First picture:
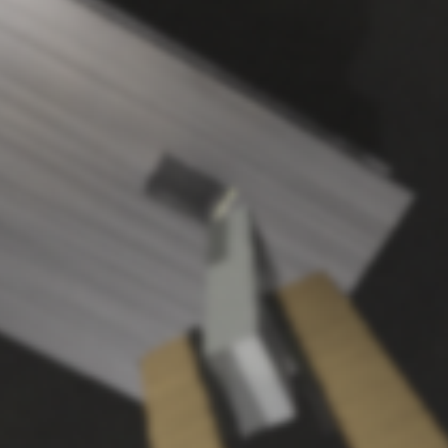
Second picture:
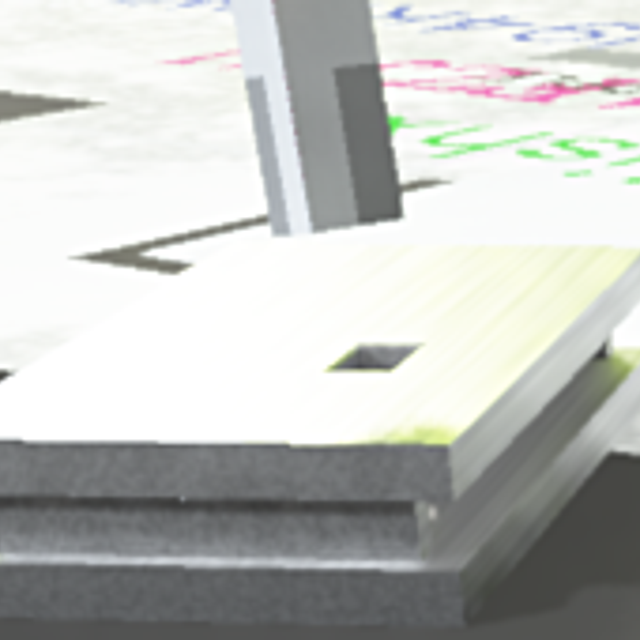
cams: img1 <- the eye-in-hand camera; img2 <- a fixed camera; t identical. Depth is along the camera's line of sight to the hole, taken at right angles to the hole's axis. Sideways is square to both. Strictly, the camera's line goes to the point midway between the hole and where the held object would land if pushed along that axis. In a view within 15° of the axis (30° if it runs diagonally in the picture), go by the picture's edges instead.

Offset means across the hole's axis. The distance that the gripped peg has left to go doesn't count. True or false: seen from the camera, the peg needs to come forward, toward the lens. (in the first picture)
True

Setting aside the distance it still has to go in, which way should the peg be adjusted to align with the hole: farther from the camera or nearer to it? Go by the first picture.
Nearer

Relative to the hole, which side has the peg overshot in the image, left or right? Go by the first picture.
Right

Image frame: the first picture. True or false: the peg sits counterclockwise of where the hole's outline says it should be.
False.

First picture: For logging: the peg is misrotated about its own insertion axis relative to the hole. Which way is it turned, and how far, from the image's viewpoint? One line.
clockwise 33 degrees

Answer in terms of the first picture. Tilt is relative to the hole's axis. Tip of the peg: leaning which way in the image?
Right

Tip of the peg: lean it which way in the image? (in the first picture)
Left
